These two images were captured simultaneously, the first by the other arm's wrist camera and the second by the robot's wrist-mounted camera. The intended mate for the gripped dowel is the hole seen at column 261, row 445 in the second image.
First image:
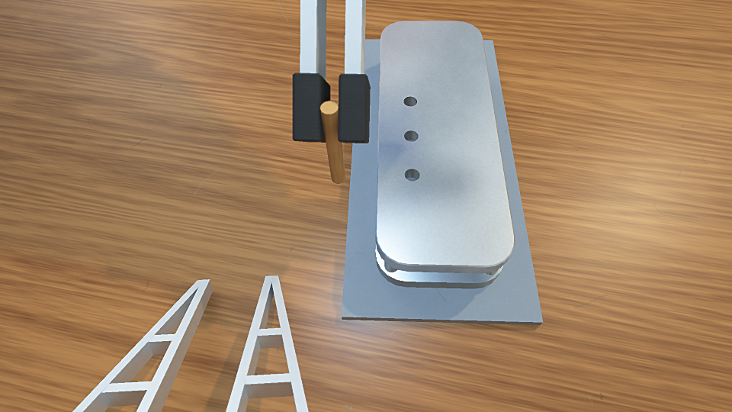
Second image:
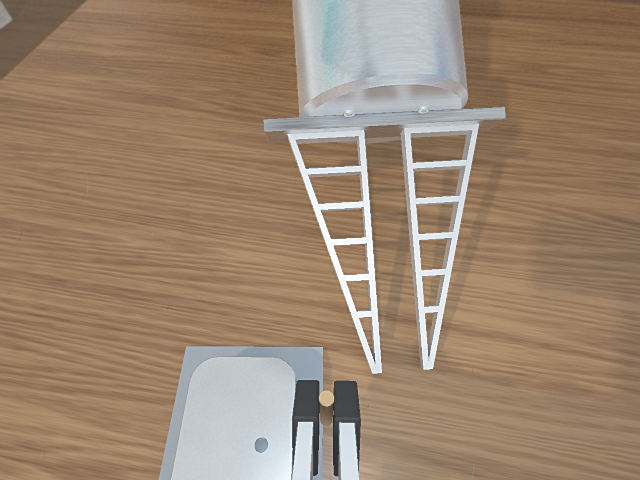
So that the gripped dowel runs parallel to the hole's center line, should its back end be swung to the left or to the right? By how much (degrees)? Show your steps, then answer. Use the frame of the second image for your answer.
Tip at (326, 419)
30 mm back along its center line: (326, 399)
If it were straight, that would be at (326, 399)
The difference has a component of 0.0 px to the right
At about 3.27 px/mm, that's 0.0 / 3.27 = 0.0 mm
Its back end leans asin(0.0 / 30) = 0° that way
=> 0°
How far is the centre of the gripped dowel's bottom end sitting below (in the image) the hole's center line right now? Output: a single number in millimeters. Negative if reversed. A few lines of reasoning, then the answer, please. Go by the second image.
Tip at (326, 419), hole at (261, 445)
Gap along the axis ≈ 8.3 mm
Pushed straight in, it lands at (326, 423)
Its miss has a component of 21.2 px toward the top of the picture
Scale that way ≈ 2.89 px/mm
Offset = 21.2 / 2.89 = 7.3 mm
=> -7.3
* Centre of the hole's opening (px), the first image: (412, 174)
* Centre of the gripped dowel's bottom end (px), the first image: (338, 178)
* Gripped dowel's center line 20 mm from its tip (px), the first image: (333, 137)
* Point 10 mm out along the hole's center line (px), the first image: (414, 157)
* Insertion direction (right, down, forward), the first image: [0.02, 0.53, 0.85]
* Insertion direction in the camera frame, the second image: [0.01, 0.57, 0.82]
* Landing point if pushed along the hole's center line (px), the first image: (340, 192)
